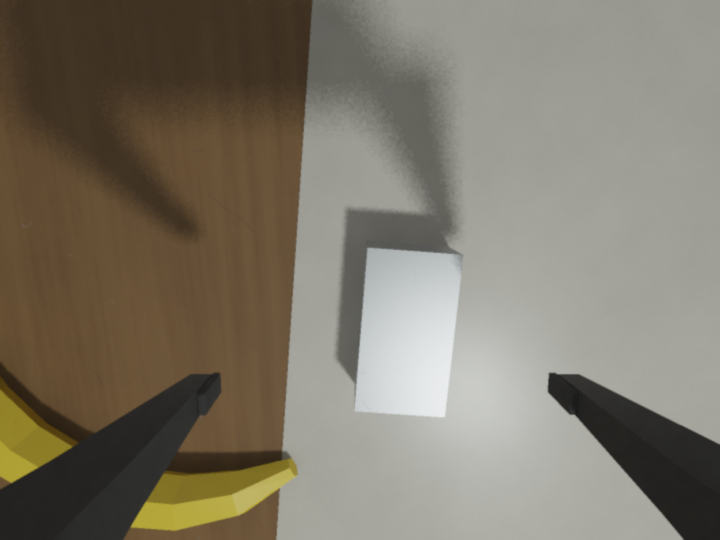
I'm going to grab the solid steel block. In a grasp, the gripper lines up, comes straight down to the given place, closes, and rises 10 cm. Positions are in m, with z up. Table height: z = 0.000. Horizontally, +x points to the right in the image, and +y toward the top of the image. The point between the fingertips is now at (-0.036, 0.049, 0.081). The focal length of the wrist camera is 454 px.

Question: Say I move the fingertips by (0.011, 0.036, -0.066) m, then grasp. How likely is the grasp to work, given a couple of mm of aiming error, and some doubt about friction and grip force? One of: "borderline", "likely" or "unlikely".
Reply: borderline

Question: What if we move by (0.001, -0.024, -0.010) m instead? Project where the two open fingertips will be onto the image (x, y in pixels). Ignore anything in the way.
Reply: (234, 434) and (533, 433)

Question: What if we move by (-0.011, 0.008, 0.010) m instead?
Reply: (173, 372) and (525, 372)
